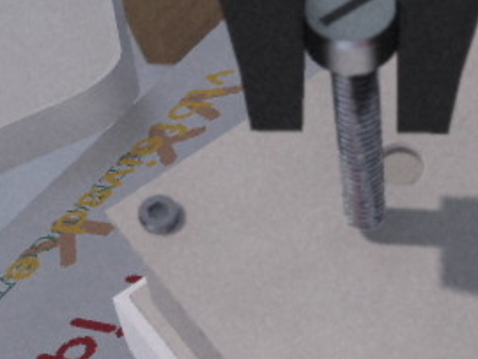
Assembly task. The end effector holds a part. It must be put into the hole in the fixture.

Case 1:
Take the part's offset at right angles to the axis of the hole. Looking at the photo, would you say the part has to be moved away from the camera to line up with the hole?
Yes

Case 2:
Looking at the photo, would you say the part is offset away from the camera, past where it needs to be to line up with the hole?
No

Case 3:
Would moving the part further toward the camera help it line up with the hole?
No

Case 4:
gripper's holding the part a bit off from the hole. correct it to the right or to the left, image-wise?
to the right

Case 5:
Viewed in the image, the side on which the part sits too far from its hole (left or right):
Left

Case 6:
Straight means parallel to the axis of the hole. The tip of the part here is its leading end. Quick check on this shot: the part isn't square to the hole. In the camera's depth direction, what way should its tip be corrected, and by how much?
Away from the camera, 4°

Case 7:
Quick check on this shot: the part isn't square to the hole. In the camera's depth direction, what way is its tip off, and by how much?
Toward the camera, 4°

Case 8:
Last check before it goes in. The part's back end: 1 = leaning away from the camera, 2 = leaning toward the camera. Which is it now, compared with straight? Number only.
1

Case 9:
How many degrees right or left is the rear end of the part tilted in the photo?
3° left.

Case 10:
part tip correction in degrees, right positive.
-3

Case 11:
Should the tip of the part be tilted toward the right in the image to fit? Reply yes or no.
no
